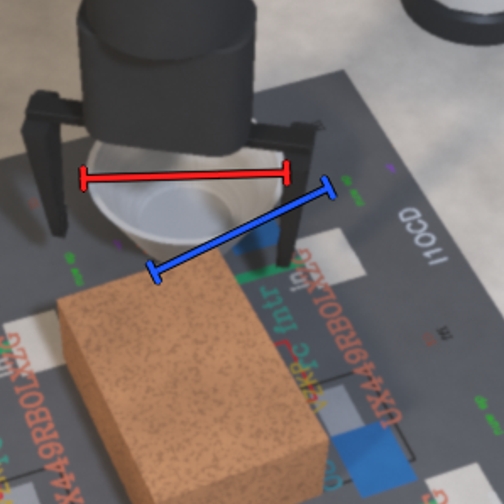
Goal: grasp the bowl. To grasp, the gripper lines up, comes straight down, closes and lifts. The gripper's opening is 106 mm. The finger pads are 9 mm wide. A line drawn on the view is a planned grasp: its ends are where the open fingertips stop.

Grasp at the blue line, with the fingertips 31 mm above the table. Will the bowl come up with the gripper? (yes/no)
no
